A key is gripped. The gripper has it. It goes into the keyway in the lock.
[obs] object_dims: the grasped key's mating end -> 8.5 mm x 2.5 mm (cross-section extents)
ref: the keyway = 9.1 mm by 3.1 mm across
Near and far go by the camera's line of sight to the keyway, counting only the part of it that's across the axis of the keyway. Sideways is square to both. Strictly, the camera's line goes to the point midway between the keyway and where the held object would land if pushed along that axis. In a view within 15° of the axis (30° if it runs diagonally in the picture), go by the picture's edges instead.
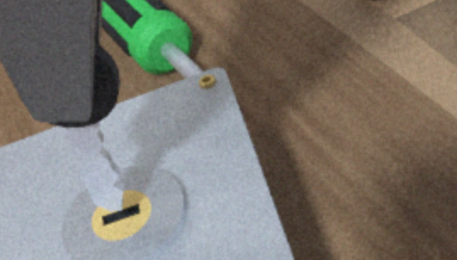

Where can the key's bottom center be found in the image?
[116, 206]
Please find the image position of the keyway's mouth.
[121, 214]
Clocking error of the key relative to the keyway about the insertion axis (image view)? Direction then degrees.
CW 10 deg
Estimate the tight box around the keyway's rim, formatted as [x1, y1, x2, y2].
[102, 203, 140, 226]
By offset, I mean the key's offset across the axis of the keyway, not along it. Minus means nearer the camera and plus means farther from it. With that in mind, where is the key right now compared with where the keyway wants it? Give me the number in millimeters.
-2.3 mm
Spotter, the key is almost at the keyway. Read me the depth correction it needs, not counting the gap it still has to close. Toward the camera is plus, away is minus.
-2.3 mm
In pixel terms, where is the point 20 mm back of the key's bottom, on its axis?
[90, 139]
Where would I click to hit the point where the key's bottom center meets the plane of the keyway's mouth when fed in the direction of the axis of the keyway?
[125, 220]
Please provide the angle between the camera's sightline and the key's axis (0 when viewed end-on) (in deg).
47°
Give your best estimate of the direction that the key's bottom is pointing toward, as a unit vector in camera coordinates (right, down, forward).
[0.20, 0.79, 0.57]
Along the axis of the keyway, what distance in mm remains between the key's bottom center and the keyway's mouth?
5.0 mm
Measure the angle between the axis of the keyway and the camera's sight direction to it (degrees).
46°
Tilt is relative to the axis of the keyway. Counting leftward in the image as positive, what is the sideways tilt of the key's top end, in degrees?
-7°
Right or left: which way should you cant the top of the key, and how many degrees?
Left, 7 degrees
